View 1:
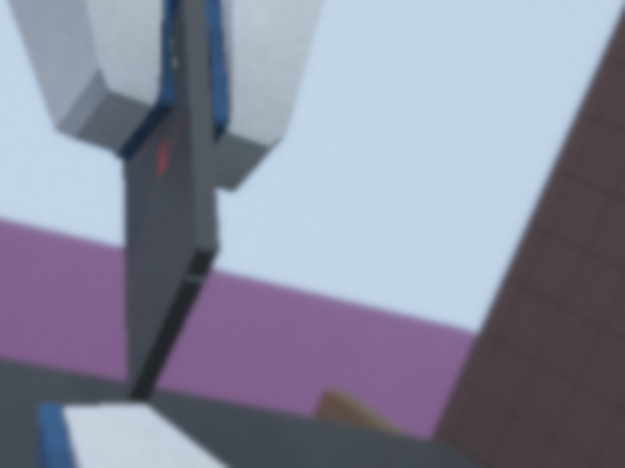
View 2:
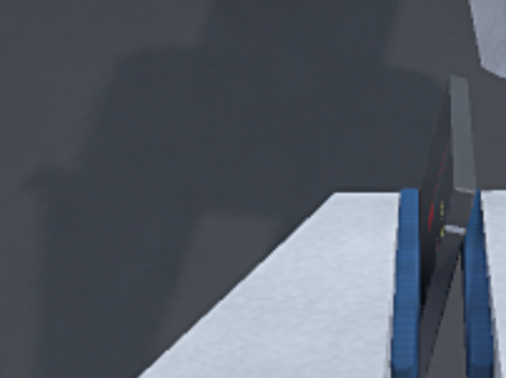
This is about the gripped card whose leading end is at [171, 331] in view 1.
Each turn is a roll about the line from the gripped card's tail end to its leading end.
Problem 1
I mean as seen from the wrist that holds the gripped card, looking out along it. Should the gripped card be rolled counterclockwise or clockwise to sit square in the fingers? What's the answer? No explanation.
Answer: Counterclockwise
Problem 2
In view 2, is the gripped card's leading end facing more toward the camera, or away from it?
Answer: Away
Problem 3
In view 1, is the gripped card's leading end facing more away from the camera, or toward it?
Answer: Toward
